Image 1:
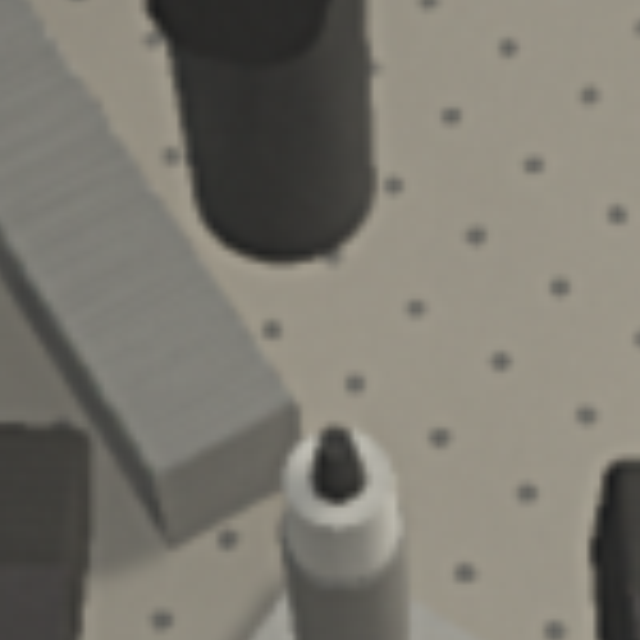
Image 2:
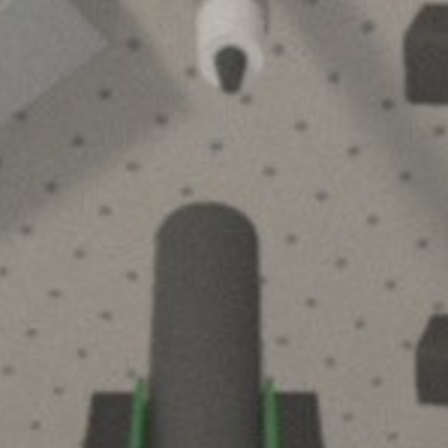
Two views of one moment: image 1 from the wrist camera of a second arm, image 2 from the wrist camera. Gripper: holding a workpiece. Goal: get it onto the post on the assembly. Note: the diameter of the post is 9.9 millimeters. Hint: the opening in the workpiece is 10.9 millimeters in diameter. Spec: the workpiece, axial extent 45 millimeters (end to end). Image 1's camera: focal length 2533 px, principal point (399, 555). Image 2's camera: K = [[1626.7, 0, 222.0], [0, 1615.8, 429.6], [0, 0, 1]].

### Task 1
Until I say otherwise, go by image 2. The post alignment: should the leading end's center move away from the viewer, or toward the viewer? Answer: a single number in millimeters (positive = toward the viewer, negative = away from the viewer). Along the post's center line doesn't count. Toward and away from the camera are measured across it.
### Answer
2.6
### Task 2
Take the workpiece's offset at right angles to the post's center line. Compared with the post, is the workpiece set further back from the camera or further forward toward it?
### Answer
Further back
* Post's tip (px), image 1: (335, 441)
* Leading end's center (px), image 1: (284, 187)
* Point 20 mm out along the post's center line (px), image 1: (324, 321)
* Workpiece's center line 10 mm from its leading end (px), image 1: (275, 106)
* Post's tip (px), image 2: (230, 85)
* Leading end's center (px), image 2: (207, 242)
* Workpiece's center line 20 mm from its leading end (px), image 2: (206, 346)
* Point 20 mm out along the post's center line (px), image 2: (231, 165)
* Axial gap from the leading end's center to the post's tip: 33.3 mm
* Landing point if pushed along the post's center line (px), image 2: (208, 102)
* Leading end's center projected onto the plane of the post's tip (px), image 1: (307, 405)
